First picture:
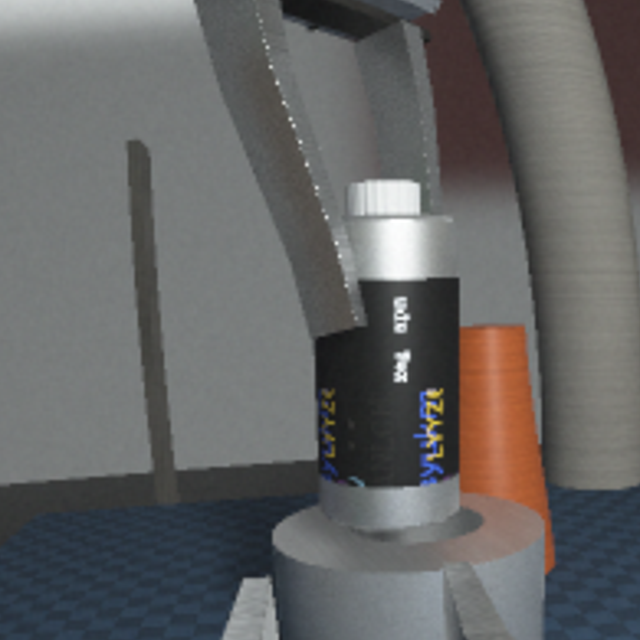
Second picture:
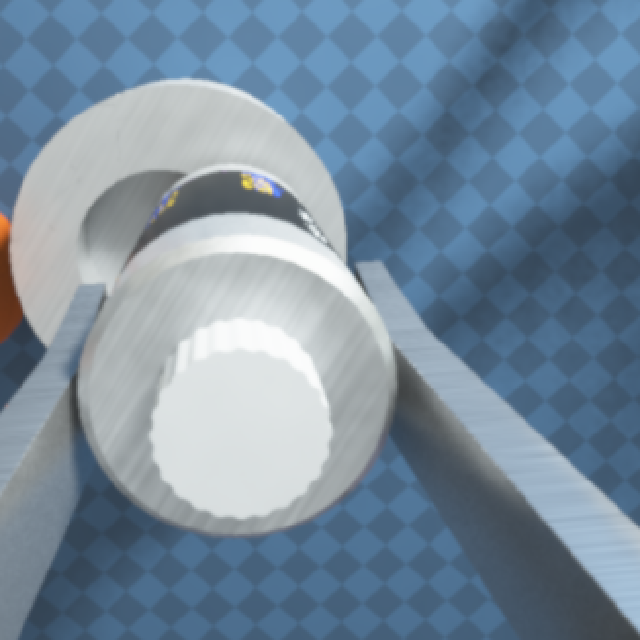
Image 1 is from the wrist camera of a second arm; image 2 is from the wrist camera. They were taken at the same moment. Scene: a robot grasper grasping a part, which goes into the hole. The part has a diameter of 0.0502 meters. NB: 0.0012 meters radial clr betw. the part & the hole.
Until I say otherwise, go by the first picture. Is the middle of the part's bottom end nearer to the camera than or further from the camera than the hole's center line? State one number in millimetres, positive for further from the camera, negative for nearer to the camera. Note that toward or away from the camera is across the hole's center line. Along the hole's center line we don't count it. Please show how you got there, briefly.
The first picture: leading end at (390, 510), hole at (417, 521)
The second picture: leading end at (230, 248), hole at (161, 253)
Let g be the gap along the axis, d the offset away from the first picture's camera, and s the offset to the right in the first picture
s ≈ -9.8 mm
In the first picture it looks 4.3 mm out along the axis: 0.96 g + 0.29 d = 4.3
In the second picture it looks -6.8 mm out along the axis: 0.27 g + 0.79 d - 0.55 s = -6.8
Solving: g = 10.2 mm, d = -18.9 mm
Final answer: -18.9
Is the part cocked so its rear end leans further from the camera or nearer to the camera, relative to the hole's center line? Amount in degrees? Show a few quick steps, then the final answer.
If it were straight, the part would be seen about 74° from end-on
It's seen about 73° from end-on
Its rear end leans 74 - 73 = 1° nearer to the camera, so its leading end points further from the camera
Final answer: 1° nearer
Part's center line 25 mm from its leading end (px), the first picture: (388, 443)
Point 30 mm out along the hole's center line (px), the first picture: (413, 446)
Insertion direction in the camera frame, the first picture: [0.06, 0.97, 0.24]
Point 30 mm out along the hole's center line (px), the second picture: (153, 282)
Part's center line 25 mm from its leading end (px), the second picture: (231, 269)
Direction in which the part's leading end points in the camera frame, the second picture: [-0.02, -0.15, 0.99]
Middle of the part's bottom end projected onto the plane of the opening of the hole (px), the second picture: (229, 239)
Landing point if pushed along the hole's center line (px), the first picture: (391, 537)
